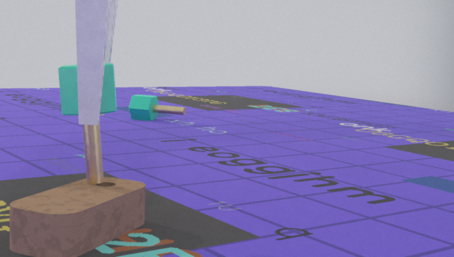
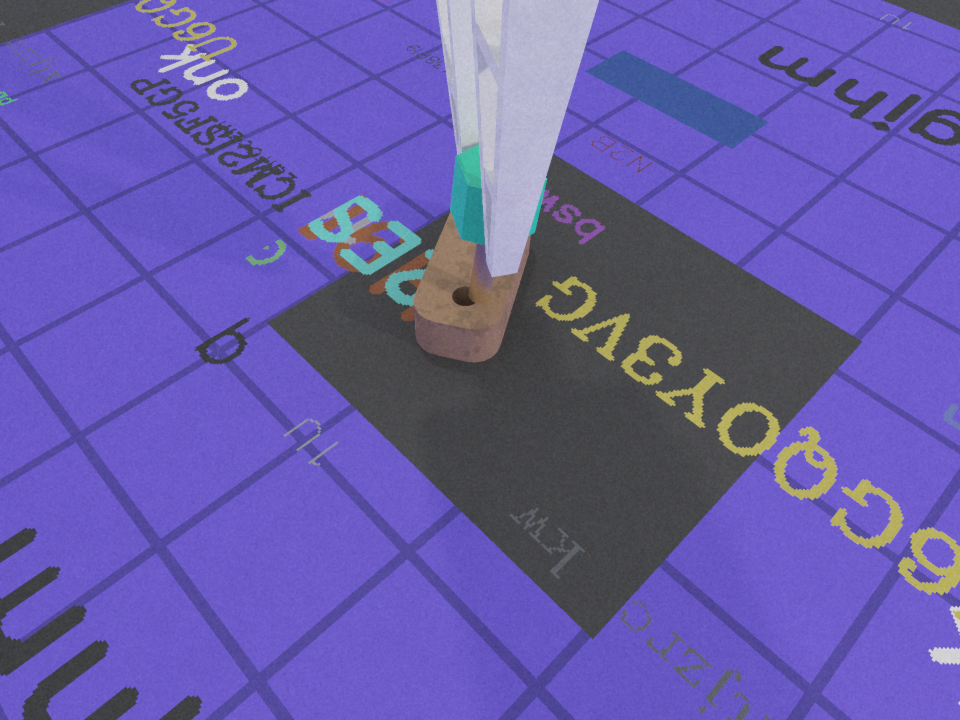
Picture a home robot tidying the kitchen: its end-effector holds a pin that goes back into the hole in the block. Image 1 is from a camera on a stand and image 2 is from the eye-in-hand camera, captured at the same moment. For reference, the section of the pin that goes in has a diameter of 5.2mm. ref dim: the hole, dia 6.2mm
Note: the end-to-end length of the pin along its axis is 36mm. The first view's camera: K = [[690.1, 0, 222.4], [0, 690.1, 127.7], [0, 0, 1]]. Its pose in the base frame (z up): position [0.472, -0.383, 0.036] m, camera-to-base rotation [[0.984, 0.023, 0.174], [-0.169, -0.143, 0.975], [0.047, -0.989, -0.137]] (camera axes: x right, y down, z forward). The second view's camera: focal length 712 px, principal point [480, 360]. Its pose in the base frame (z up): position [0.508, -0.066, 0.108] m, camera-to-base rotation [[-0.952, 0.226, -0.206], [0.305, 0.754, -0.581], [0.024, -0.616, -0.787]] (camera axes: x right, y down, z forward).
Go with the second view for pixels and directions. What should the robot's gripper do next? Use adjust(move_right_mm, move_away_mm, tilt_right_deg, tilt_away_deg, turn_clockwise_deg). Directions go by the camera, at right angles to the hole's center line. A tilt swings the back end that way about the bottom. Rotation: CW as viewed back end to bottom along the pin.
adjust(-3.3, 0.1, -5, -1, 0)
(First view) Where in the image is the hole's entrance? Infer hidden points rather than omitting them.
[105, 184]
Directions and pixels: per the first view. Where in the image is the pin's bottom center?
[95, 182]
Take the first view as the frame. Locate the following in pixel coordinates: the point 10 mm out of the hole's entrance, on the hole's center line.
[106, 152]
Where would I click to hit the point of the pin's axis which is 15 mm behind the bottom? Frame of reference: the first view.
[91, 133]
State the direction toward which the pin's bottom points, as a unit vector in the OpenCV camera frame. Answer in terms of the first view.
[0.05, 0.99, 0.14]
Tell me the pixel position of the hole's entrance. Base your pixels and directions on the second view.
[465, 296]
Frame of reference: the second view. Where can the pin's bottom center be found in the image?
[479, 295]
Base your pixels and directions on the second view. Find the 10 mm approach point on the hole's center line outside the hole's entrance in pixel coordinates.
[465, 265]
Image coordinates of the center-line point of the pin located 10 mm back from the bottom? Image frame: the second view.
[485, 263]
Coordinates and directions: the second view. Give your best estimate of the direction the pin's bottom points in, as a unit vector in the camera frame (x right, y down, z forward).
[-0.12, 0.63, 0.77]
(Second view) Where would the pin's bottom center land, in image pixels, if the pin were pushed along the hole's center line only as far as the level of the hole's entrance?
[479, 296]
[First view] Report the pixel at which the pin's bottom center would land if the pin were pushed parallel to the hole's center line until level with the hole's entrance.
[95, 183]
